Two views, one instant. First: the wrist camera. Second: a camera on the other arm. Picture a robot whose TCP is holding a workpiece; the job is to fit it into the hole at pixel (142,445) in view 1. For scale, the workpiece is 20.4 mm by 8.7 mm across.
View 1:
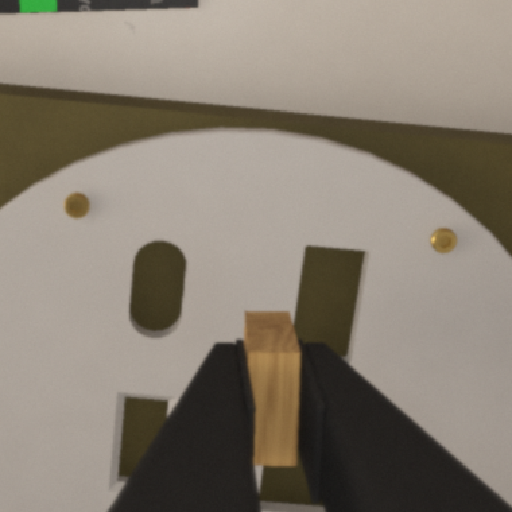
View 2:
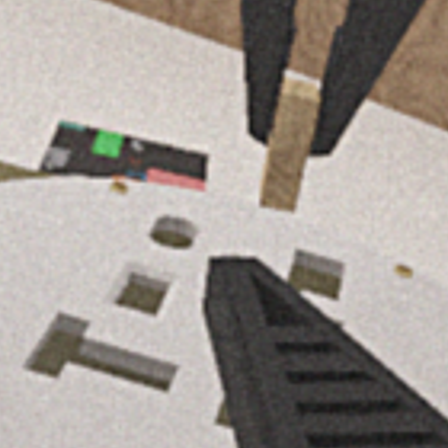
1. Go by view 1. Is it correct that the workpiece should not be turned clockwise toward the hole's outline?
No
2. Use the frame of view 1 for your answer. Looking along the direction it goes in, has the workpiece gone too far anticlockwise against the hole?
Yes
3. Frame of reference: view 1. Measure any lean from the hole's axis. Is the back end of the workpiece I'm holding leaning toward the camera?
Yes.
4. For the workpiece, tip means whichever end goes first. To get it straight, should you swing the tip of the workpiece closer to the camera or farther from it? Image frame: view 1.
closer
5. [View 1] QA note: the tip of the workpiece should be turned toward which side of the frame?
Left
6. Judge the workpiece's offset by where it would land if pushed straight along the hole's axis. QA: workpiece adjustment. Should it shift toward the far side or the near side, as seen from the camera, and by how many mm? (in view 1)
Far side, 26.6 mm
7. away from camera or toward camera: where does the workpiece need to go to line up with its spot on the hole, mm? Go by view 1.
away from camera, 26.6 mm
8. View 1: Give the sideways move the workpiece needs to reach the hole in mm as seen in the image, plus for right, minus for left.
-26.9 mm
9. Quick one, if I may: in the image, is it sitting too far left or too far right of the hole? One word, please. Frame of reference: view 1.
right
